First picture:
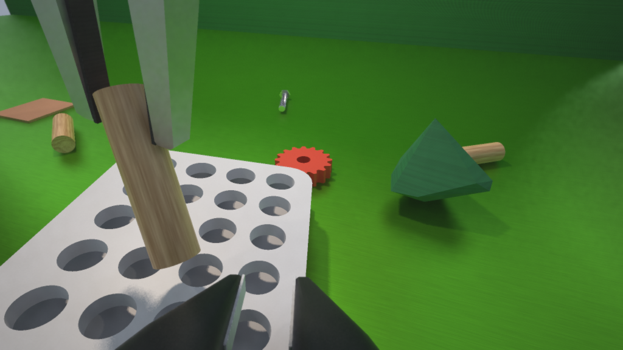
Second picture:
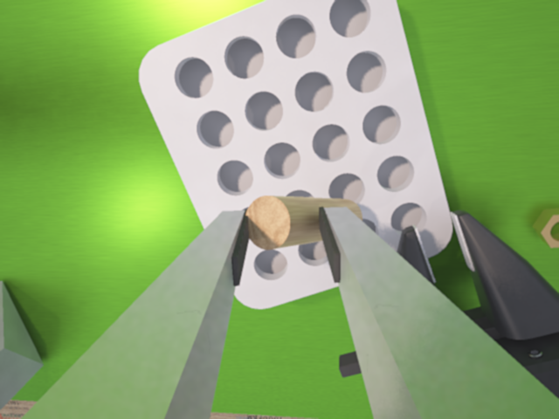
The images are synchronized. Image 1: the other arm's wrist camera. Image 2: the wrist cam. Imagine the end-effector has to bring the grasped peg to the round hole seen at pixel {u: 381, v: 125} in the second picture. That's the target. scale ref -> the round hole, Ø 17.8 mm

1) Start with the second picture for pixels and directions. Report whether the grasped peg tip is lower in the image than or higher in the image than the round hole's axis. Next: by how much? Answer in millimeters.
lower, 40.9 mm
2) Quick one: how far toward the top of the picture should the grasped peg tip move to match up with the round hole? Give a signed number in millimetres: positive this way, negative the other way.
40.9
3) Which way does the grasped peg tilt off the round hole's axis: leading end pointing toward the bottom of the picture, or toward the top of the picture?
down
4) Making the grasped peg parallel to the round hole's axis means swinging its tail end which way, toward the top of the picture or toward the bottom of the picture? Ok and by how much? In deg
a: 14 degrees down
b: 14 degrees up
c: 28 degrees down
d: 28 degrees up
a
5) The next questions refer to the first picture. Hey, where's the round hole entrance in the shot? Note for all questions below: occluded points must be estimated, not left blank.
[267, 236]
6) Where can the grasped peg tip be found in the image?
[177, 258]
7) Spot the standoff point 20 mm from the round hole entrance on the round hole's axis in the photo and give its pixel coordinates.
[270, 204]
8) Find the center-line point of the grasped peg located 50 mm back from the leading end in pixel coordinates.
[134, 129]
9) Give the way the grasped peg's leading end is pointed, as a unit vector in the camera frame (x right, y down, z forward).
[0.26, 0.96, 0.13]
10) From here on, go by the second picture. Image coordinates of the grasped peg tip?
[344, 217]
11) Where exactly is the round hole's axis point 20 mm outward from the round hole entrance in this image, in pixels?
[392, 128]
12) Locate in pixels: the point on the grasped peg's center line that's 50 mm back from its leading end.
[288, 221]
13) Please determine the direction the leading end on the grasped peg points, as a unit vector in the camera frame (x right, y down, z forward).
[0.52, -0.02, 0.85]
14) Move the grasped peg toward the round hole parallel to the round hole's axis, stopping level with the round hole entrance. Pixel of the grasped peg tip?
[340, 209]
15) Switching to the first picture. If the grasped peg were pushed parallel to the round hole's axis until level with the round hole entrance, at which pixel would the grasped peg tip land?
[180, 282]
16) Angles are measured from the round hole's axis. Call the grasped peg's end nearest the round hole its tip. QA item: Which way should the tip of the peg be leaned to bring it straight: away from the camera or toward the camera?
The tip should be leaned 30° away from the camera.
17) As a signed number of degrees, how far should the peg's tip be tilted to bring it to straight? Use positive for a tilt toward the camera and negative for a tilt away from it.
-30°
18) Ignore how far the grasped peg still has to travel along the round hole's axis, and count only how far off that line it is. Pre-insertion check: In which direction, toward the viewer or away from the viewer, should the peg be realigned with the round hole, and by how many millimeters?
Away from the viewer, 23.6 mm
